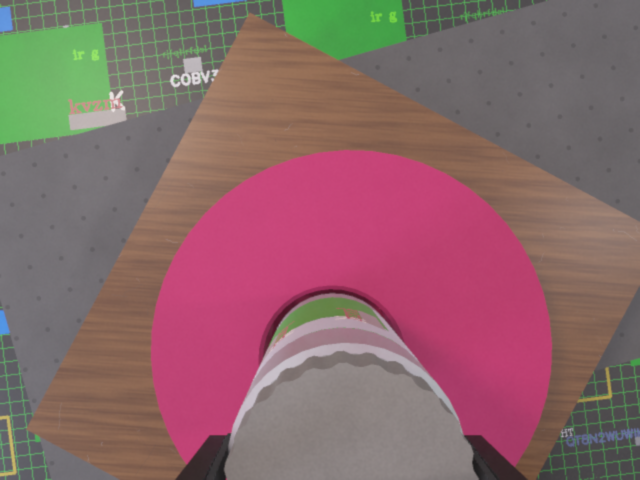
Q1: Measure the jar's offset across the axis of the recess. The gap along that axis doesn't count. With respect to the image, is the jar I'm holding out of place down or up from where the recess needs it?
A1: up
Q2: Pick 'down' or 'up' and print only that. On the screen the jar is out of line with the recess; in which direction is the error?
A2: up
